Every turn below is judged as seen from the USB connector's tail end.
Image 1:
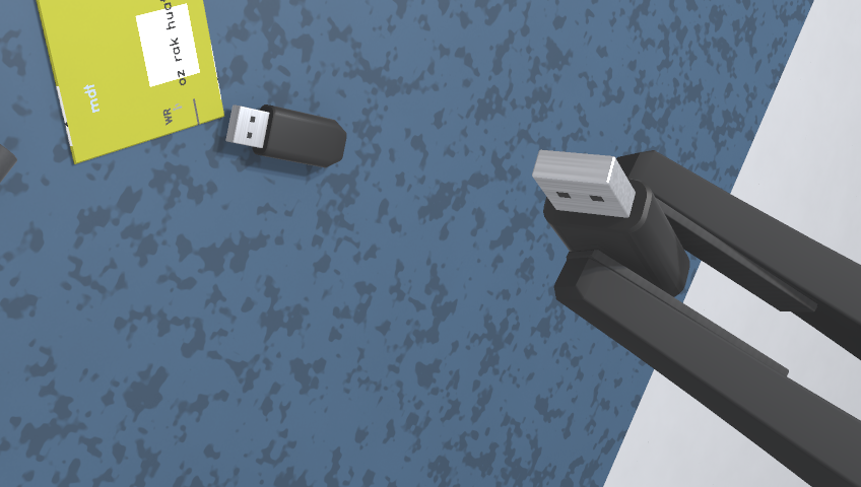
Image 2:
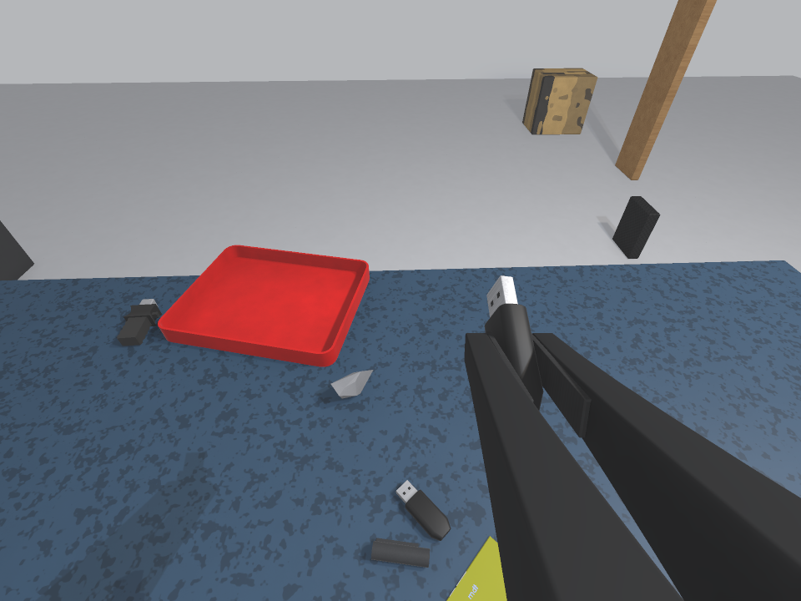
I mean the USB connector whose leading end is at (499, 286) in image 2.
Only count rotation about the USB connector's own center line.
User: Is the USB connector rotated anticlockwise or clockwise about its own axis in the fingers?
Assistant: Clockwise
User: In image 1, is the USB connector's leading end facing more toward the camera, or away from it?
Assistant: Toward
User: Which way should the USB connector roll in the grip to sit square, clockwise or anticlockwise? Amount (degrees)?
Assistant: Anticlockwise, 11°
